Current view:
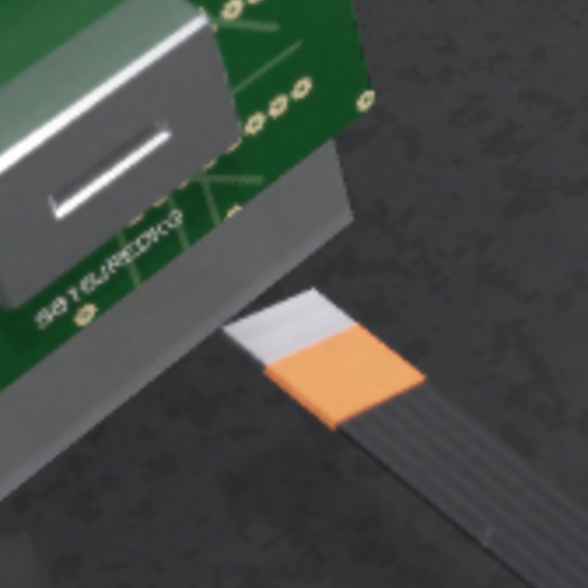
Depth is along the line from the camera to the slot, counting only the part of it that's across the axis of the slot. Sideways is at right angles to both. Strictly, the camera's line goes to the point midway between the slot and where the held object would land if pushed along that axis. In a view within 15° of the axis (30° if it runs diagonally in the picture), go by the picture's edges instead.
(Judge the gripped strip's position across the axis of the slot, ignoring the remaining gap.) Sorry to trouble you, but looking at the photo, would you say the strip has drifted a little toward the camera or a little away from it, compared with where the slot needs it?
away

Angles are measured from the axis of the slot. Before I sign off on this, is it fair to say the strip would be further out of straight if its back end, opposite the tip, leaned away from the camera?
Yes

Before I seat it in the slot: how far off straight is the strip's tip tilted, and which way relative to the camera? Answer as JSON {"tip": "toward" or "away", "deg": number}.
{"tip": "toward", "deg": 2}

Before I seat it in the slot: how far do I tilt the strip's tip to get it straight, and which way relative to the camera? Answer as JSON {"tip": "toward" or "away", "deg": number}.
{"tip": "away", "deg": 2}

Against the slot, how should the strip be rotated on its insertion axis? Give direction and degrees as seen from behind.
Anticlockwise 26°

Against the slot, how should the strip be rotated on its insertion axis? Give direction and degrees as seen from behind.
Anticlockwise 26°

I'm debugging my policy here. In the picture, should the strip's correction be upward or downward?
Upward
